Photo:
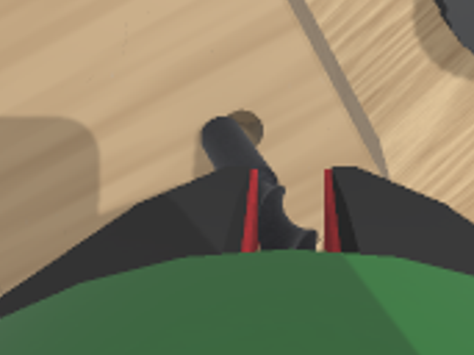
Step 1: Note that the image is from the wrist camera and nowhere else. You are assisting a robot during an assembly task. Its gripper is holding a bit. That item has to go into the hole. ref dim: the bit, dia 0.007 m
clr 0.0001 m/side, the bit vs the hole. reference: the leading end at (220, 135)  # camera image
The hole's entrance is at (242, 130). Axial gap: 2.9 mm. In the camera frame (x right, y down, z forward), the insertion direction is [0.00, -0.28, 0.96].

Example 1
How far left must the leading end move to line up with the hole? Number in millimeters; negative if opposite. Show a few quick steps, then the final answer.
Leading end at (220, 135), hole at (242, 130)
Gap along the axis ≈ 2.9 mm
Pushed straight in, it lands at (221, 130)
Its miss has a component of 20.1 px left
Scale that way ≈ 5.93 px/mm
Offset = 20.1 / 5.93 = 3.4 mm
=> -3.4
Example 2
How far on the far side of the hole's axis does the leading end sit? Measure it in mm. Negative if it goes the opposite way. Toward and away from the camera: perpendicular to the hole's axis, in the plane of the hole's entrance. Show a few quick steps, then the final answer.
Leading end at (220, 135), hole at (242, 130)
Gap along the axis ≈ 2.9 mm
Pushed straight in, it lands at (221, 130)
Its miss has a component of 3.9 px farther from the camera
Scale that way ≈ 5.66 px/mm
Offset = 3.9 / 5.66 = 0.7 mm
=> +0.7
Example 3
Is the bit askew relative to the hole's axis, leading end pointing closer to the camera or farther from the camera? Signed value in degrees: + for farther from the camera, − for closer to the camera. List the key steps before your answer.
Leading end at (220, 135)
50 mm back along its center line: (287, 239)
If it were straight, that would be at (193, 259)
The difference has a component of 32.3 px closer to the camera
At about 7.68 px/mm, that's 32.3 / 7.68 = 4.2 mm
Its rear end leans asin(4.2 / 50) = 5° that way, so its leading end points farther from the camera
=> +5
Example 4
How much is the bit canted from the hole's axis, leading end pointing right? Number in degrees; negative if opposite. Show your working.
Leading end at (220, 135)
50 mm back along its center line: (287, 239)
If it were straight, that would be at (193, 259)
The difference has a component of 88.3 px right
At about 8.3 px/mm, that's 88.3 / 8.3 = 10.6 mm
Its rear end leans asin(10.6 / 50) = 12° that way, so its leading end points left
=> -12
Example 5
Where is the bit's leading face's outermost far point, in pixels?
(218, 152)
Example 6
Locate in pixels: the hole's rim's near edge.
(246, 110)
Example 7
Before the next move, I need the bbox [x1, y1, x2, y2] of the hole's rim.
[221, 110, 263, 150]
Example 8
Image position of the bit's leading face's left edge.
(204, 133)
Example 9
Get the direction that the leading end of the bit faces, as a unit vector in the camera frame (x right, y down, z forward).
[-0.22, -0.23, 0.95]
